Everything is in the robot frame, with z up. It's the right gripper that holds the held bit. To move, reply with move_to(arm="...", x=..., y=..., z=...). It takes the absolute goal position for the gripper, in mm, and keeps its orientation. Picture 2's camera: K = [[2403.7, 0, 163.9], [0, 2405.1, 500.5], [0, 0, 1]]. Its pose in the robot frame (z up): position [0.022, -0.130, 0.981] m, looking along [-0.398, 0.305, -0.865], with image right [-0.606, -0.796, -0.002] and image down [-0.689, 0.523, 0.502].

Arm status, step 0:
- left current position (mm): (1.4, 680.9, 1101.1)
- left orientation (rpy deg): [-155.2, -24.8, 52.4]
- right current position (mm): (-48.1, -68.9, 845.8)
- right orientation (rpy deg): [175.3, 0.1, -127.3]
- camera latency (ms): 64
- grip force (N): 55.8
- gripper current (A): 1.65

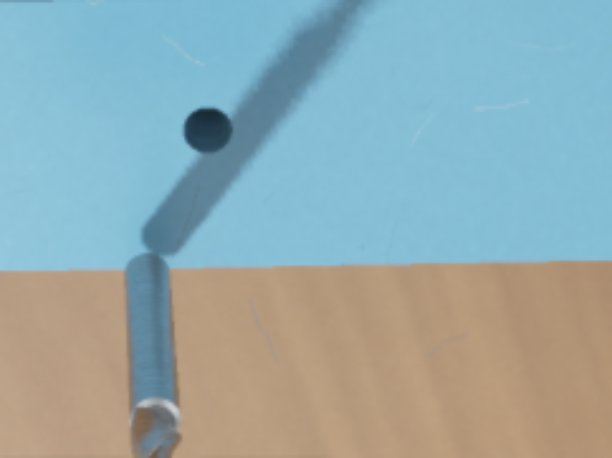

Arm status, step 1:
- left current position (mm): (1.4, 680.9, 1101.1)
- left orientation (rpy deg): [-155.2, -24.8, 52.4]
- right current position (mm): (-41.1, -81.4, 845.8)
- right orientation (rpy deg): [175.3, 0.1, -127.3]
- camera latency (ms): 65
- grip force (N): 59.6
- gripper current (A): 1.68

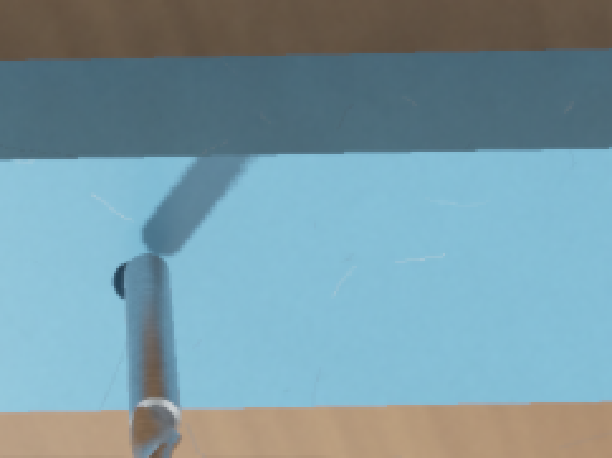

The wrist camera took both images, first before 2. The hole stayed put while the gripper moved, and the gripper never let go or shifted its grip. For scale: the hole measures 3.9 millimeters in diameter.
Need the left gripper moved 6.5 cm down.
move_to(arm="left", x=1.4, y=680.9, z=1036.1)
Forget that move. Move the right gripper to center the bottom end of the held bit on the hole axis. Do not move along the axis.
move_to(arm="right", x=-42.2, y=-79.4, z=845.8)
